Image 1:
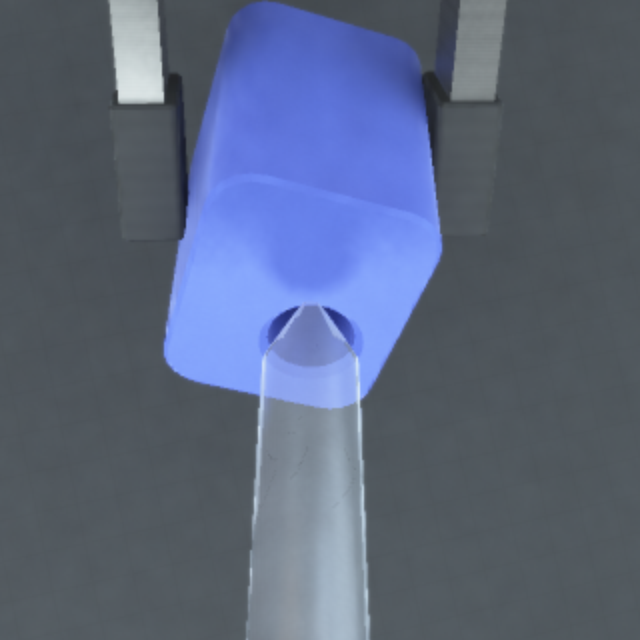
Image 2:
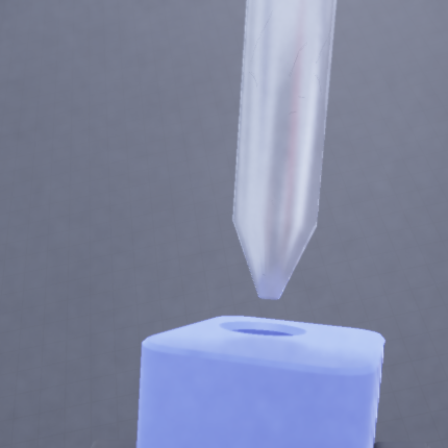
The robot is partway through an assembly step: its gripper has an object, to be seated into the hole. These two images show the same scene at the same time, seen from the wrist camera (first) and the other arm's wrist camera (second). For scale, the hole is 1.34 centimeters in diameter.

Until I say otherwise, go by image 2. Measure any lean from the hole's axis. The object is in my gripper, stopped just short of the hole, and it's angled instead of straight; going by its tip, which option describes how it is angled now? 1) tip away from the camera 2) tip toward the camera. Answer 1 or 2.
1
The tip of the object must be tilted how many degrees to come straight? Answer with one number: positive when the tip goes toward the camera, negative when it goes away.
+2°
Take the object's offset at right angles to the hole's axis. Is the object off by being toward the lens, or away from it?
Toward the lens, 13 mm.
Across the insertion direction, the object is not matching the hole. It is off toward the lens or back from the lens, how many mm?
Toward the lens, 13 mm.
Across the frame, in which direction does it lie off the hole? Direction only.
right
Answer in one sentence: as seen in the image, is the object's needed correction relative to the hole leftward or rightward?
Its needed correction is leftward.
